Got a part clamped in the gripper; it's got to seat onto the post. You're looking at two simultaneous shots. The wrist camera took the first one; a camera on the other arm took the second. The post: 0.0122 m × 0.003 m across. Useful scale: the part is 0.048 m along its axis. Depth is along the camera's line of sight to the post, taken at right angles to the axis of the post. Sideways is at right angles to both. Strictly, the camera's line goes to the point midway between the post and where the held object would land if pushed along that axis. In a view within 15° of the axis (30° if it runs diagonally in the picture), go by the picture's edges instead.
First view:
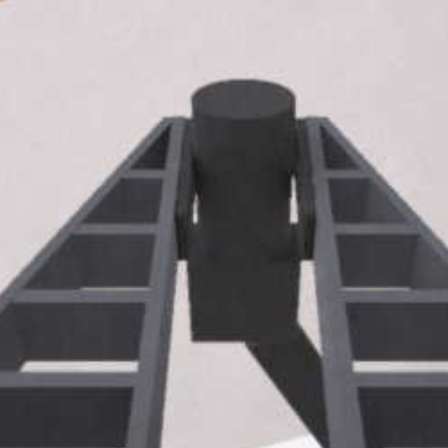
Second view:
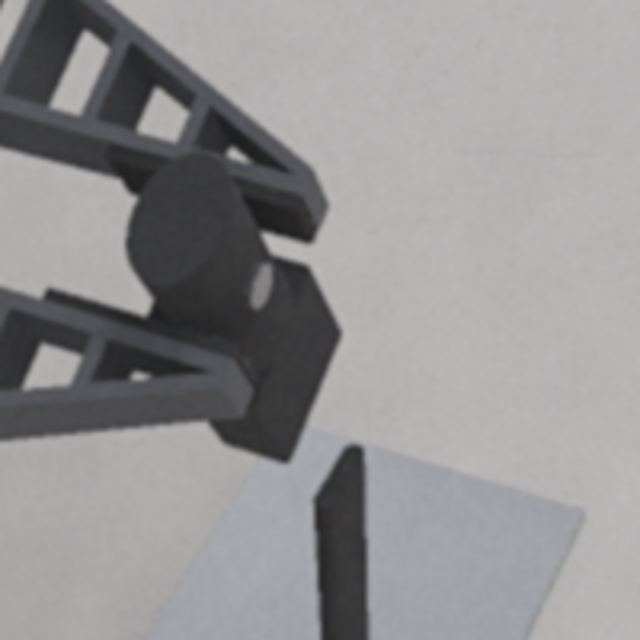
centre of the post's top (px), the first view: (272, 334)
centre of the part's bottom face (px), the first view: (243, 322)
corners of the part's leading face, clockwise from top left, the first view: (193, 302), (294, 302), (297, 343), (190, 343)
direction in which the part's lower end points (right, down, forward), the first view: [0.00, 0.81, 0.58]
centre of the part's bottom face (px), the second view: (282, 387)
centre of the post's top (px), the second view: (339, 476)
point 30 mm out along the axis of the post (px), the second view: (332, 303)
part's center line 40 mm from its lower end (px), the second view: (200, 253)
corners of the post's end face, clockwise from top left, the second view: (347, 441), (368, 447), (330, 511), (309, 504)
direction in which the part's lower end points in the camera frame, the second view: [0.23, 0.31, 0.92]
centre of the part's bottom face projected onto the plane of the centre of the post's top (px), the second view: (287, 461)
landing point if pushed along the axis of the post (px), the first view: (274, 364)
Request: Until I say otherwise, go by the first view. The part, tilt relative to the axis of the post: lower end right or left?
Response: left
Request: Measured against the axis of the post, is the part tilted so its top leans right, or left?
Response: right
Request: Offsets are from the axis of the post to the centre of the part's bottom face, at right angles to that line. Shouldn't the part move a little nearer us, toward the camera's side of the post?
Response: No
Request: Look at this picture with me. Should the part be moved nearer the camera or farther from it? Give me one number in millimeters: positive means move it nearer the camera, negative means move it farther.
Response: -7 mm
